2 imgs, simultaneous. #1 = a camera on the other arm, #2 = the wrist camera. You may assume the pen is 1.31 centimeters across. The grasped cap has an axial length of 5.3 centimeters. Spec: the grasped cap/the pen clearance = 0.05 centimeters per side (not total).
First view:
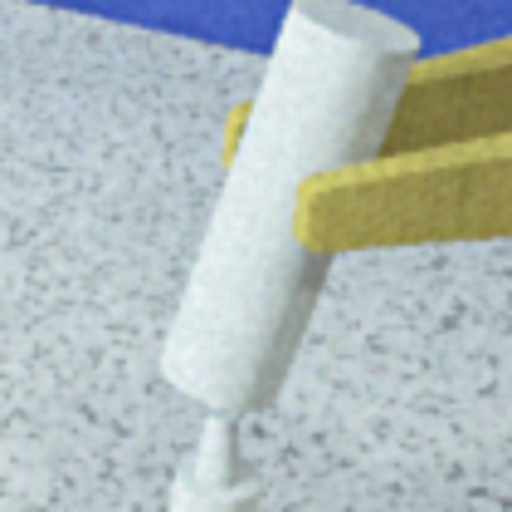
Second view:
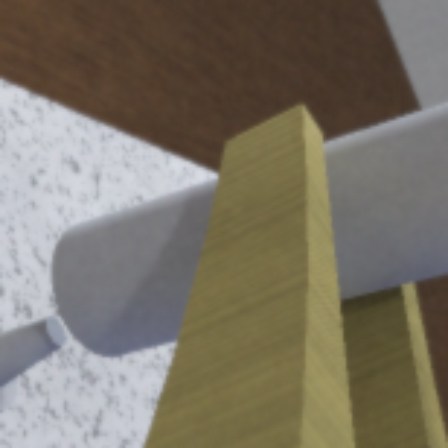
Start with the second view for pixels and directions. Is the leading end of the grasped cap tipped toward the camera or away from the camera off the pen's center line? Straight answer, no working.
away
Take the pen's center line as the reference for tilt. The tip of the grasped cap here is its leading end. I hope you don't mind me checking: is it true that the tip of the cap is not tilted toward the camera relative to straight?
Yes
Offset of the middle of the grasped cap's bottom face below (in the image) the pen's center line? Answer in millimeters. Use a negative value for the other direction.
-2.2
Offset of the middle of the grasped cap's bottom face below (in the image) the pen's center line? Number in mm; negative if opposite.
-2.2
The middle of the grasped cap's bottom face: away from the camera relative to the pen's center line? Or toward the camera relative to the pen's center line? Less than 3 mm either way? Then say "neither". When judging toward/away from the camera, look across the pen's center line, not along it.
neither
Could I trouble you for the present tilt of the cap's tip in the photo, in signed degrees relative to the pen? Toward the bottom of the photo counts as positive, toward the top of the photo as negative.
-8°
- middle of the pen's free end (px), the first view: [223, 413]
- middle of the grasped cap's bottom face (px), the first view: [217, 380]
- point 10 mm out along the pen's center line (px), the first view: [229, 353]
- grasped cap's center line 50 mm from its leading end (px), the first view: [347, 46]
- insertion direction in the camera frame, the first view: [0.04, 0.88, 0.48]
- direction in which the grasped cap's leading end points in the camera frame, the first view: [-0.24, 0.88, 0.41]
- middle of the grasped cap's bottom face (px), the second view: [98, 290]
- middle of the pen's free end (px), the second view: [56, 331]
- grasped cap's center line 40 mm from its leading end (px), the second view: [387, 206]
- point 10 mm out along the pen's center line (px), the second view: [124, 297]
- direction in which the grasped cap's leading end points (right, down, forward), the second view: [-0.84, 0.20, 0.51]
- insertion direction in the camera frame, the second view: [-0.87, 0.39, 0.30]
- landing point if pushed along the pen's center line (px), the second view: [51, 312]
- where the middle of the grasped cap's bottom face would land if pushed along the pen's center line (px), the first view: [214, 421]
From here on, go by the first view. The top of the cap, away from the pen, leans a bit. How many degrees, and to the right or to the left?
14° to the right
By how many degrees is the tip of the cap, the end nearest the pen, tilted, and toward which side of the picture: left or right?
14° to the left
